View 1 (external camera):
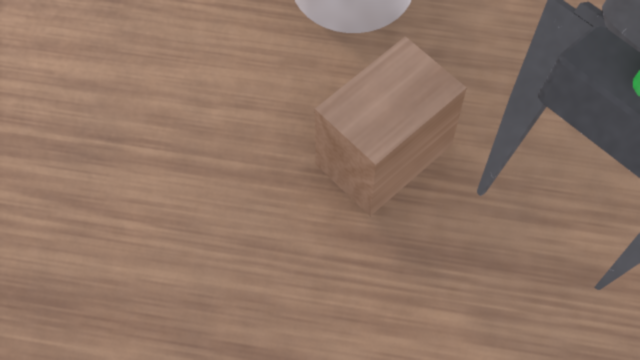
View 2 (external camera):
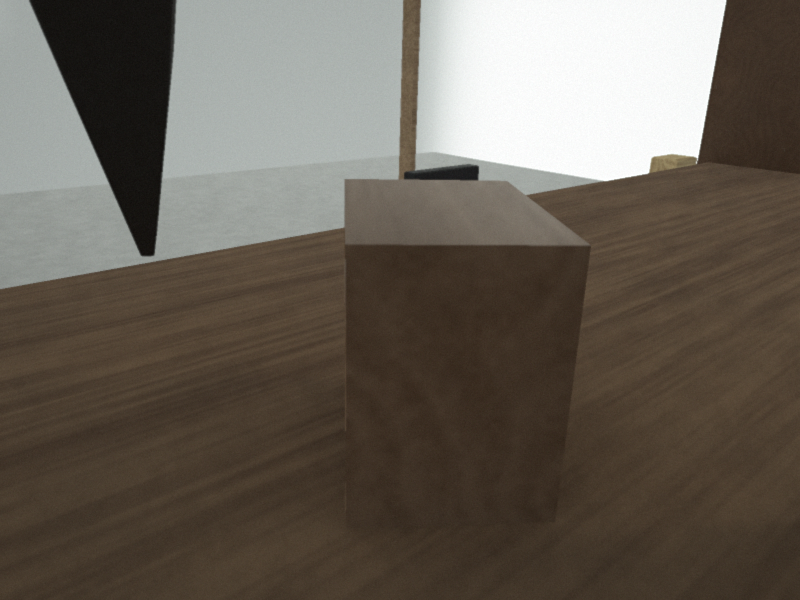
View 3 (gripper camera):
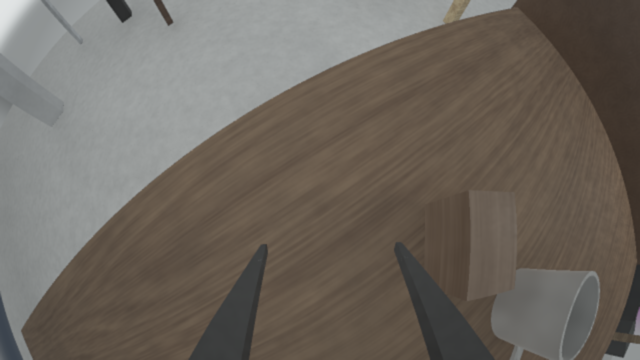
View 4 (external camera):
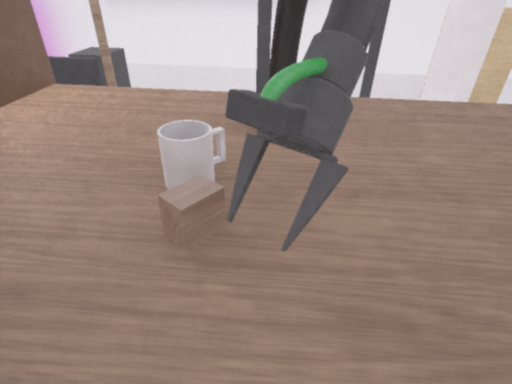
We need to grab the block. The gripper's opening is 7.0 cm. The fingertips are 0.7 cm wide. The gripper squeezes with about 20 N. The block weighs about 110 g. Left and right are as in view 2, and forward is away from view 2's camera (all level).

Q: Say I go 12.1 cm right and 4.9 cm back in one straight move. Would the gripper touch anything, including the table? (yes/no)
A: yes
